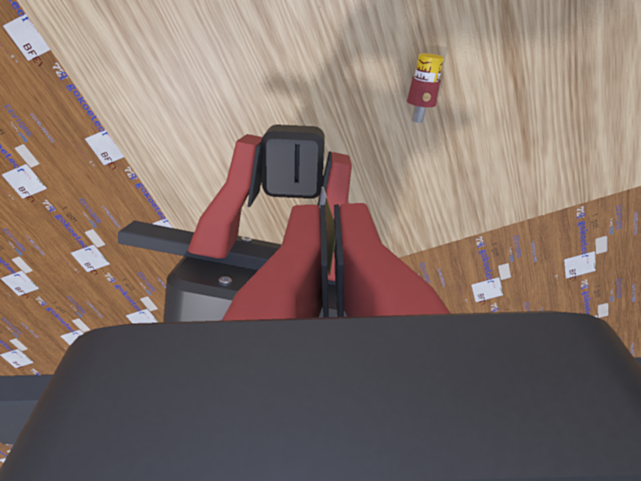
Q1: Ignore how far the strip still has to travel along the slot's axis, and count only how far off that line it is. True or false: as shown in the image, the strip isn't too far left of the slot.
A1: True

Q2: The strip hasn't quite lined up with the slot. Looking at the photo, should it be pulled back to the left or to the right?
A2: It should be pulled back to the left.

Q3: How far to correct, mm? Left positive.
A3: 10.5 mm

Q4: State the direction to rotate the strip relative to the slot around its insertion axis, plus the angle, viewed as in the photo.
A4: counterclockwise, 4.7°

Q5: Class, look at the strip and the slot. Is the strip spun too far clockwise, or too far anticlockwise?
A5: clockwise

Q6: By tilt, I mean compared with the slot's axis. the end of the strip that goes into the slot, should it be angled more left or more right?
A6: right

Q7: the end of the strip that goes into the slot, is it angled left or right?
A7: left

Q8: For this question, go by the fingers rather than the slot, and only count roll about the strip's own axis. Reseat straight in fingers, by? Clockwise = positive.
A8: -8.9°

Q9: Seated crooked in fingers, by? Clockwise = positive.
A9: +8.9°

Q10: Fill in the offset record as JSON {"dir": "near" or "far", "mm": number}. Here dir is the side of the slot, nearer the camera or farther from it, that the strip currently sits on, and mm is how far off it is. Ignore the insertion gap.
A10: {"dir": "far", "mm": 5.9}

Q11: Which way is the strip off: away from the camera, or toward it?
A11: away

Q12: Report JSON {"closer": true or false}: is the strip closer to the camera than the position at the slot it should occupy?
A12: {"closer": false}
